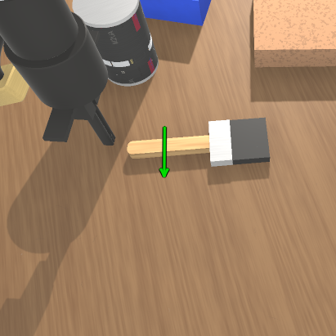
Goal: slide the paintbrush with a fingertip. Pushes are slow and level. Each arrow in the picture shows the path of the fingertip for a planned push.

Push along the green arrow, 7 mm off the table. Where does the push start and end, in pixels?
From (164, 127) to (164, 175)

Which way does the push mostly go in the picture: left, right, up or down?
down

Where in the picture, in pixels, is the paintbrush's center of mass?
(214, 143)

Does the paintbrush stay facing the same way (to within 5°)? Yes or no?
No
